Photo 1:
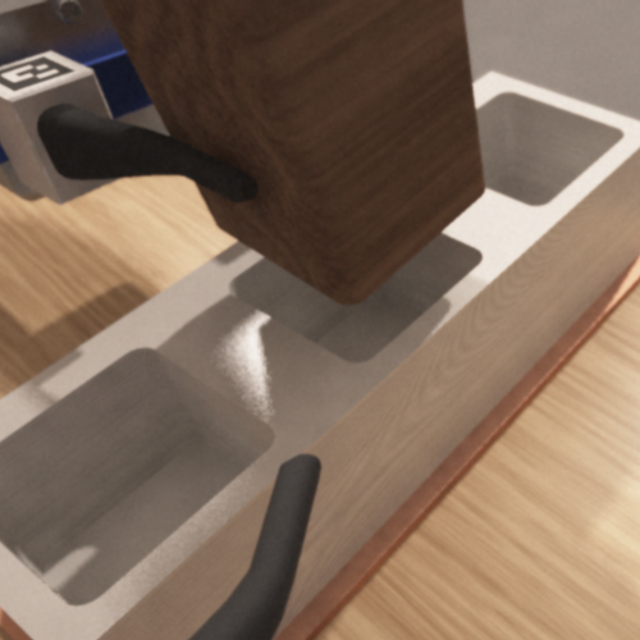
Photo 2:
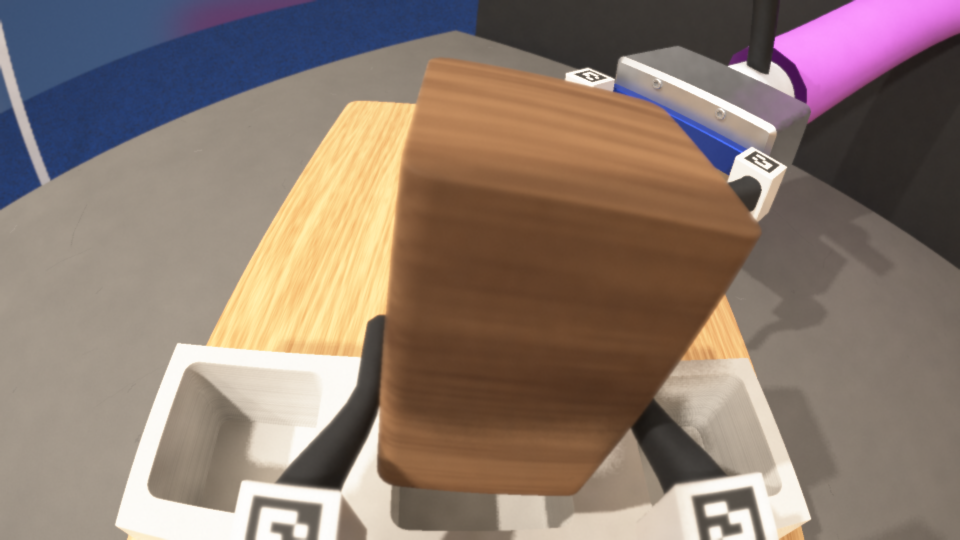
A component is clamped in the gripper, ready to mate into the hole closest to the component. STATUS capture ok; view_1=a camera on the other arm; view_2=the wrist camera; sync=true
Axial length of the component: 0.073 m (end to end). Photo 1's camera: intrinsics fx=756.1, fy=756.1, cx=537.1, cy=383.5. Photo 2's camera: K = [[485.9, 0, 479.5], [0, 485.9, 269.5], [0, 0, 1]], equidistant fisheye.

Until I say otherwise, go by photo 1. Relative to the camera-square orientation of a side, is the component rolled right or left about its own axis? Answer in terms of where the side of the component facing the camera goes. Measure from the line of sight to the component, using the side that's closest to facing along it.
right
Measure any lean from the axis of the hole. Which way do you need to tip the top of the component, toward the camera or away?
away
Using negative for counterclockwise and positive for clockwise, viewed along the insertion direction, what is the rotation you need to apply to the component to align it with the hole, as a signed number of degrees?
-2°
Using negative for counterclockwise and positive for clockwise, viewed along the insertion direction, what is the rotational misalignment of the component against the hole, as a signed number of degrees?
+2°
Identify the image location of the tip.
(352, 204)
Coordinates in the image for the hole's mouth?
(357, 271)
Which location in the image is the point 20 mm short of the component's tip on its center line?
(329, 131)
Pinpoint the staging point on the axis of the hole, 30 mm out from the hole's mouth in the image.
(330, 166)
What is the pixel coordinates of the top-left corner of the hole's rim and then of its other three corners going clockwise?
(219, 288), (355, 193), (490, 254), (360, 369)
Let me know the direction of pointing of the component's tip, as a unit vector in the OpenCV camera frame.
[0.04, 0.57, 0.82]
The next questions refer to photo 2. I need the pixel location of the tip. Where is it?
(481, 406)
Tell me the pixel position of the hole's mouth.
(480, 448)
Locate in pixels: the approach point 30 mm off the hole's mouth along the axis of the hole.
(493, 390)
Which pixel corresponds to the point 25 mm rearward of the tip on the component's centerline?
(504, 339)
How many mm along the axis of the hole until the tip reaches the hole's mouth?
20 mm
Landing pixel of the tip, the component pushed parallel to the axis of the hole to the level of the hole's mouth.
(474, 442)
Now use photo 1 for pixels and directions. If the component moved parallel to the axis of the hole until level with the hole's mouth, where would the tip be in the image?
(367, 270)
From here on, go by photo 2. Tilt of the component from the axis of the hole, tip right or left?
left
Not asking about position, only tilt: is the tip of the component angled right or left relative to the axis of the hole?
left
